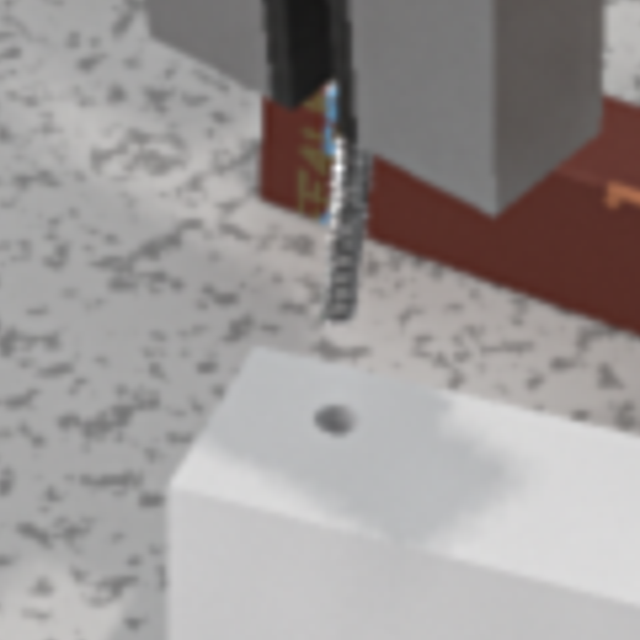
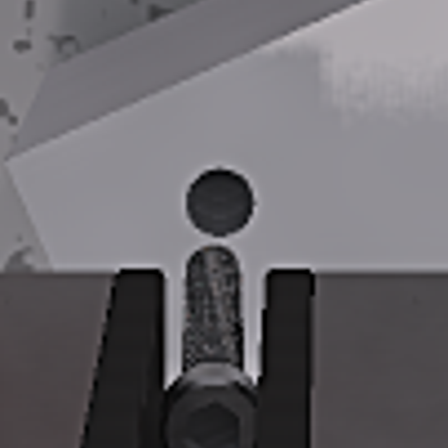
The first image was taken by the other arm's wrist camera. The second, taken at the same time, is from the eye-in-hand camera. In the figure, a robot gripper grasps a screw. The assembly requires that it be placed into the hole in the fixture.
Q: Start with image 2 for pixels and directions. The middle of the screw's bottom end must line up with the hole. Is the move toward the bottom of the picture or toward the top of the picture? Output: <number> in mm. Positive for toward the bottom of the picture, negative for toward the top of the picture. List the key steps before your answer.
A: Leading end at (213, 270), hole at (219, 202)
Gap along the axis ≈ 11.0 mm
Pushed straight in, it lands at (219, 217)
Its miss has a component of 14.2 px toward the bottom of the picture
Scale that way ≈ 17.51 px/mm
Offset = 14.2 / 17.51 = 0.8 mm
=> -0.8
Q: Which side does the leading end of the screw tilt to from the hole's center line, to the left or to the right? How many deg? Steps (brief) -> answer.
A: Leading end at (213, 270)
20 mm back along its center line: (213, 390)
If it were straight, that would be at (197, 392)
The difference has a component of 15.1 px to the right
At about 22.0 px/mm, that's 15.1 / 22.0 = 0.7 mm
Its back end leans asin(0.7 / 20) = 2° that way, so its leading end points to the left
=> left, 2°
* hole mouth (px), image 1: (337, 419)
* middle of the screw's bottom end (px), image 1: (337, 316)
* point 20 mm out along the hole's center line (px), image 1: (351, 217)
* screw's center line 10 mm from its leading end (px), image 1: (348, 212)
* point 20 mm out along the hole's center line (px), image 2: (207, 304)
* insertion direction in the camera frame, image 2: [-0.01, -0.06, 1.00]
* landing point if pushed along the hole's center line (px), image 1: (330, 423)
